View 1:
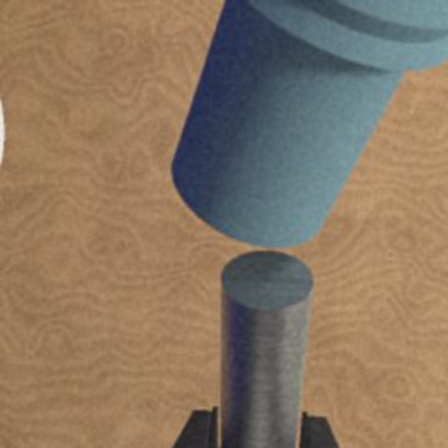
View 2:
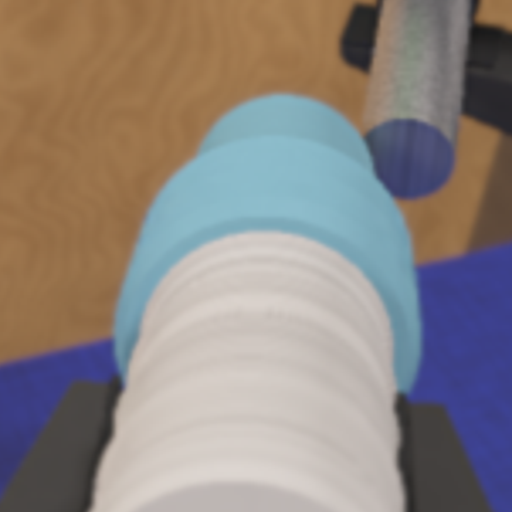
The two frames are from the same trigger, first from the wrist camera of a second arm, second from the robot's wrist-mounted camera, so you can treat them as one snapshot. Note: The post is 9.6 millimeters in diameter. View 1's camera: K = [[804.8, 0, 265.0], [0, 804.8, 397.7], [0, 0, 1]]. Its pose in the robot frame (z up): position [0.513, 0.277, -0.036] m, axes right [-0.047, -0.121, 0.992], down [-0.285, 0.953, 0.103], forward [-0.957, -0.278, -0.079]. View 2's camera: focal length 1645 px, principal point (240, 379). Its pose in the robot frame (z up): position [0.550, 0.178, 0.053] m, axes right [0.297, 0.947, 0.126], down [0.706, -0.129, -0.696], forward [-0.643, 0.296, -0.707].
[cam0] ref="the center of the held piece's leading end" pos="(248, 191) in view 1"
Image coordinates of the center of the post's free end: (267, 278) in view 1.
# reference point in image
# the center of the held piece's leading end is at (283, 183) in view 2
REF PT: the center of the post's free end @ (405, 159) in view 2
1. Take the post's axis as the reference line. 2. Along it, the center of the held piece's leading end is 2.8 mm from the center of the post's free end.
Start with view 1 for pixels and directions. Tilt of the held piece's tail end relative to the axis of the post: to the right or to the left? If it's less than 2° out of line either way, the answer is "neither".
Right
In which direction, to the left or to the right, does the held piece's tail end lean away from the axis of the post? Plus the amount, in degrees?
18° right
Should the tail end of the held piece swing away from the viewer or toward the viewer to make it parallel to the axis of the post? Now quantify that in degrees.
5° away
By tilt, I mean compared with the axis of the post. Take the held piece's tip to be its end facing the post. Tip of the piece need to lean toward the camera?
Yes
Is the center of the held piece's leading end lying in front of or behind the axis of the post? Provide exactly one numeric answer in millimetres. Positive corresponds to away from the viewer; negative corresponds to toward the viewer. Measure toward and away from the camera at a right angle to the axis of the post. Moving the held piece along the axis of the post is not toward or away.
11
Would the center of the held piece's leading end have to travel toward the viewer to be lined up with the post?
Yes
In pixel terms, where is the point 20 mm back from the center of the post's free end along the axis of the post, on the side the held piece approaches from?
(277, 91)
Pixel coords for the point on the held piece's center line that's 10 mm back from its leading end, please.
(281, 114)
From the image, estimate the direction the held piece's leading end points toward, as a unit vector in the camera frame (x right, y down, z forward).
[-0.34, 0.57, 0.75]
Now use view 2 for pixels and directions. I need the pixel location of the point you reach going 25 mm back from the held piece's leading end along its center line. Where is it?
(273, 276)
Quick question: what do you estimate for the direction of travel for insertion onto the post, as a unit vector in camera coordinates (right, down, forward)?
[0.15, -0.67, 0.73]
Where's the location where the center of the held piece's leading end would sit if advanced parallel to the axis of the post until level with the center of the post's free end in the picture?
(287, 166)
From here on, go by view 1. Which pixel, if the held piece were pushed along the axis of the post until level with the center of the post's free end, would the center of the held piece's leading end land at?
(248, 212)
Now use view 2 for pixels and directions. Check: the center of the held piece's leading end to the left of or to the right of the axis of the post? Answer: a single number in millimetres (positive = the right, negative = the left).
-11
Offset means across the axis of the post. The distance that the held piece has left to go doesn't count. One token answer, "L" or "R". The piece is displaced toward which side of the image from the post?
L
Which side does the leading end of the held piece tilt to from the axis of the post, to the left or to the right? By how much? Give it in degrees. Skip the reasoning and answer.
3° left
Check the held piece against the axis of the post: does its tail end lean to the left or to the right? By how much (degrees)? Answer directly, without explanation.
3° right
